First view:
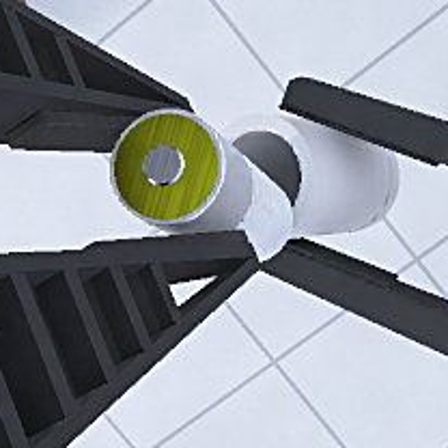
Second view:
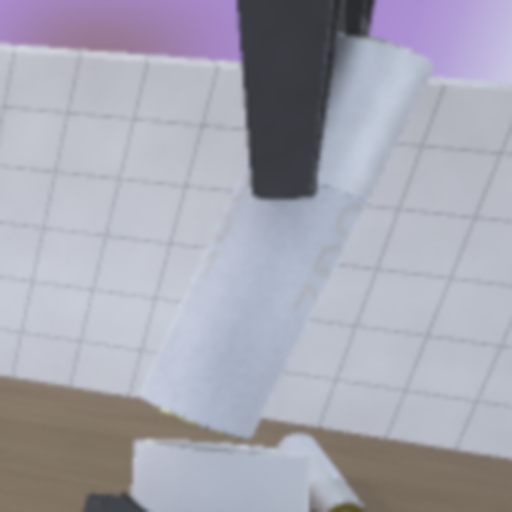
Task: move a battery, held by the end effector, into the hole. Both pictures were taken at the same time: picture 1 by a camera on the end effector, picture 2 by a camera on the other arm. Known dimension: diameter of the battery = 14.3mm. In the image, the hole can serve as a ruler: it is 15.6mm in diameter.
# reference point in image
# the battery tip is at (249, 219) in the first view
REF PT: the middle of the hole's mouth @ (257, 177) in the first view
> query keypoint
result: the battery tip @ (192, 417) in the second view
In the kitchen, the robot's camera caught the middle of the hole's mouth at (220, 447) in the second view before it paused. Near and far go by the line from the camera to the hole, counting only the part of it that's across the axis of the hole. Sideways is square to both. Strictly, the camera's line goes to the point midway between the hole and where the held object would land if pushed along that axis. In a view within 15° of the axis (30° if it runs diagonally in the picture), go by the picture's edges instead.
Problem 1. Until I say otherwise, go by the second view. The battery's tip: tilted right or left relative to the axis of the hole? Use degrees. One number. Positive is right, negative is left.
-20

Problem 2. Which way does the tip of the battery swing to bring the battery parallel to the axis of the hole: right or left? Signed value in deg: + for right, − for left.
20

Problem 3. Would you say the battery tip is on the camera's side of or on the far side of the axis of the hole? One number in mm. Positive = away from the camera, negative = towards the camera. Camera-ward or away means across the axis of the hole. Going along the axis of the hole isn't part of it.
-6

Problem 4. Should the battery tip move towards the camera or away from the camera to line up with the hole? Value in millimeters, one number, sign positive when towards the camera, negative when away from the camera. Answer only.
-6

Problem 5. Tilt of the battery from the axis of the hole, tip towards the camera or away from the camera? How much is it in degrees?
Away, 3°

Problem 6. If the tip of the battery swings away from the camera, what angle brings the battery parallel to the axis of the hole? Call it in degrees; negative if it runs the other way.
-3

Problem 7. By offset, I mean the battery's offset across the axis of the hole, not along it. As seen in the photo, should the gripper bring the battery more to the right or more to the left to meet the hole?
It should bring it more to the right.

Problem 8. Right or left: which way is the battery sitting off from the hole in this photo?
left
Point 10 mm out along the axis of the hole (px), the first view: (226, 177)
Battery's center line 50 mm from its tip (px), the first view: (165, 166)
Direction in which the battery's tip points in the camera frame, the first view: [0.21, 0.14, 0.97]
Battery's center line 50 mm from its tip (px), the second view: (369, 51)
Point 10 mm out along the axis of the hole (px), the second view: (224, 375)
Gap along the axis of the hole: 4 mm
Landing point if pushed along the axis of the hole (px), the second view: (190, 448)
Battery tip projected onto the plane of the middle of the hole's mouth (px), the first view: (262, 219)

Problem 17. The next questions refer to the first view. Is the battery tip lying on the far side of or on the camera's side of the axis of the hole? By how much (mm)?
Camera's side, 1 mm

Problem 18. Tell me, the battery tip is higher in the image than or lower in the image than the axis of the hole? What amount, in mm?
Lower, 7 mm

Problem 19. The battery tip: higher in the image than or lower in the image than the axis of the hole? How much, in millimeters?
Lower, 7 mm
